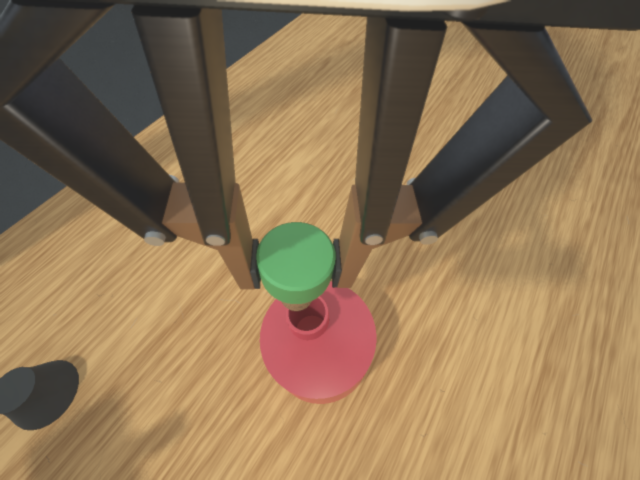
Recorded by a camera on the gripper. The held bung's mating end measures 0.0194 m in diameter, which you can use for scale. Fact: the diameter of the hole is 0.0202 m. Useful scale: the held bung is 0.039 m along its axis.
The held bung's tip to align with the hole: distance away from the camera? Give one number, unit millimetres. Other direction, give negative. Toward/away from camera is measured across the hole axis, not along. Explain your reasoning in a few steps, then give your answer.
Bottom at (296, 294), hole at (306, 312)
Gap along the axis ≈ 32.1 mm
Pushed straight in, it lands at (303, 316)
Its miss has a component of 3.3 px toward the camera
Scale that way ≈ 1.8 px/mm
Offset = 3.3 / 1.8 = 1.8 mm
Answer: 1.8
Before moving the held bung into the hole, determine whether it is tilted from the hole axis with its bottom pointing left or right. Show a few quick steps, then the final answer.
Bottom at (296, 294)
30 mm back along its center line: (296, 264)
If it were straight, that would be at (287, 264)
The difference has a component of 8.5 px right
At about 2.75 px/mm, that's 8.5 / 2.75 = 3.1 mm
Its top leans asin(3.1 / 30) = 6° that way, so its bottom points left
Answer: Left
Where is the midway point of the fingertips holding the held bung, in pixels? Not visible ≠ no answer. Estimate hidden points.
(296, 272)
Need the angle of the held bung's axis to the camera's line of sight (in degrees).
21°
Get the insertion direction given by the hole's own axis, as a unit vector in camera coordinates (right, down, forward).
[0.04, 0.52, 0.85]
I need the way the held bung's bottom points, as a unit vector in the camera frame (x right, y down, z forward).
[-0.06, 0.52, 0.85]
